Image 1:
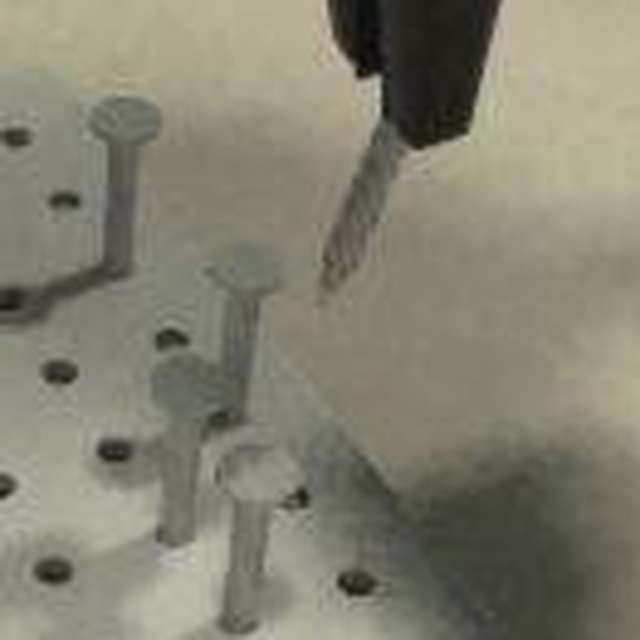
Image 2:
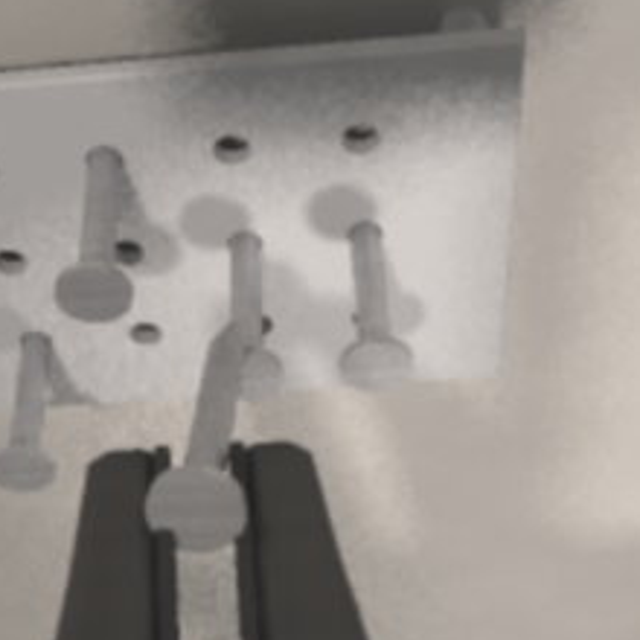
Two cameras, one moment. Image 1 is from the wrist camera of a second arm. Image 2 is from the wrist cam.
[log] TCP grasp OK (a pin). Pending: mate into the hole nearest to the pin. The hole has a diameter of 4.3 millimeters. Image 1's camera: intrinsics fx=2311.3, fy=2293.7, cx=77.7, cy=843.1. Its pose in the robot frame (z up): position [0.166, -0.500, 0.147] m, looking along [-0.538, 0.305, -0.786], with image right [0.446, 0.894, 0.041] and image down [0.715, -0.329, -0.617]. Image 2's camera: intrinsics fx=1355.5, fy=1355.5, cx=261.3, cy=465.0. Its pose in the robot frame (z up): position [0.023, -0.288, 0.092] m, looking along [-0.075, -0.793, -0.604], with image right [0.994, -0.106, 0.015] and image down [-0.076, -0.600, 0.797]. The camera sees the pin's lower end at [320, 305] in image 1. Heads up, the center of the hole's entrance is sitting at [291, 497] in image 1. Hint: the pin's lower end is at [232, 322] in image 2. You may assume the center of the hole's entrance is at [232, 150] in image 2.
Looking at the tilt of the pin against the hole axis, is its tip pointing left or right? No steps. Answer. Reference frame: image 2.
Right

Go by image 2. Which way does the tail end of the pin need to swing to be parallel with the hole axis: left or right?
Right

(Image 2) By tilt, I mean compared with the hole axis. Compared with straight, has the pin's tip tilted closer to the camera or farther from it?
Farther from the camera.

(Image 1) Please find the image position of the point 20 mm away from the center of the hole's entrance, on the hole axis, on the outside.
[312, 357]

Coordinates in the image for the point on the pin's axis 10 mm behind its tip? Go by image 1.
[357, 218]

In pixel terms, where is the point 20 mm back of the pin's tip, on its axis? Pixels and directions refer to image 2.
[211, 430]

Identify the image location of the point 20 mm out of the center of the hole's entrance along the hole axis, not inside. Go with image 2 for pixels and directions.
[232, 275]

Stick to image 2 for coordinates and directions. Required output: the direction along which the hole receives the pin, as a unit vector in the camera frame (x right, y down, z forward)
[-0.02, -0.80, 0.60]

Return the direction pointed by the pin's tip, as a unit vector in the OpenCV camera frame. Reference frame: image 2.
[0.07, -0.57, 0.82]

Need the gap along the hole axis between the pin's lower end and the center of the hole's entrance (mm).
26.8 mm

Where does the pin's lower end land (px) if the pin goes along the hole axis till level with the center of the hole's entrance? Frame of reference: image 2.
[232, 149]

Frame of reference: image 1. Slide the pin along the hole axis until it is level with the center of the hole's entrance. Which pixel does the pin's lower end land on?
[291, 497]

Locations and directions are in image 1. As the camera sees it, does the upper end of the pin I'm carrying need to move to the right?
No

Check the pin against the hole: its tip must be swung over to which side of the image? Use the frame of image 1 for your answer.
Right
